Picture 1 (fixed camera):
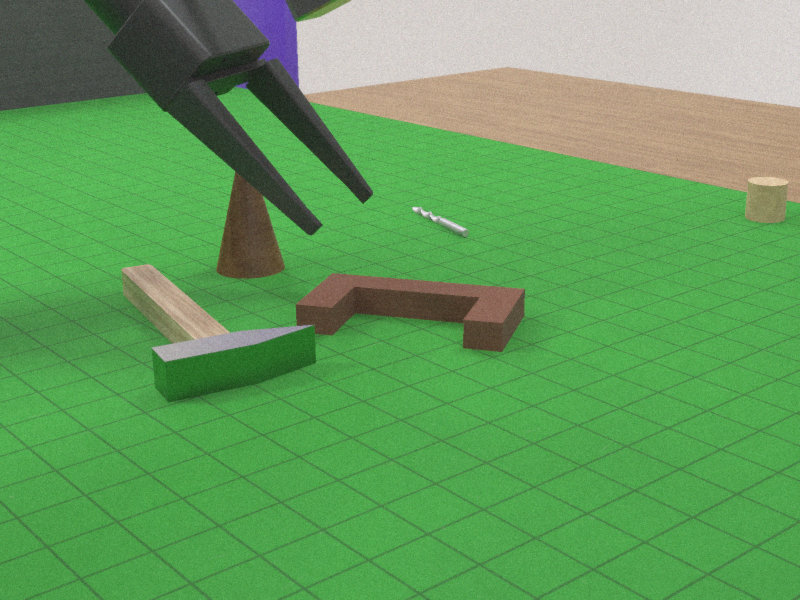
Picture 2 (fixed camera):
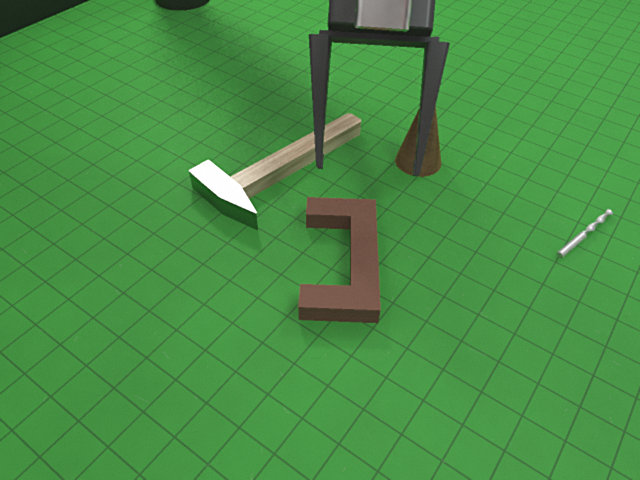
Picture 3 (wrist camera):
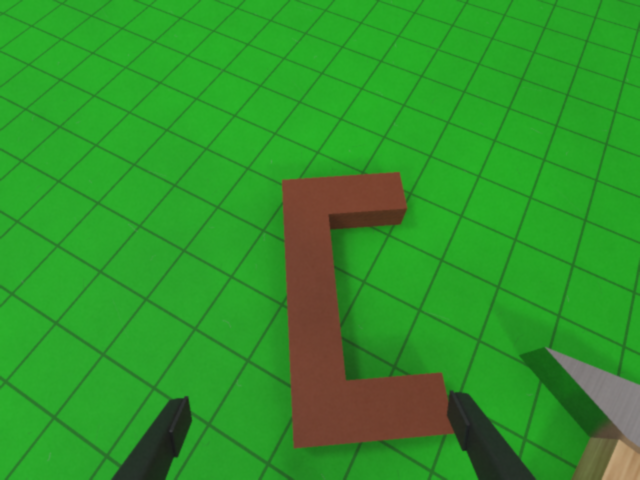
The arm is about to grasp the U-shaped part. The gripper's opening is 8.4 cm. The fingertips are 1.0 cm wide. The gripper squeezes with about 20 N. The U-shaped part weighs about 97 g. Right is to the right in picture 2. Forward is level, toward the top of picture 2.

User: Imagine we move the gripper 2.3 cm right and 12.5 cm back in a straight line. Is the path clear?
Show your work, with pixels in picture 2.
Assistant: Path of the gripper's tip: (367, 172) to (406, 276)
Height above the table: 6.6 cm to 6.6 cm
Nothing is in the way.
Answer: Yes
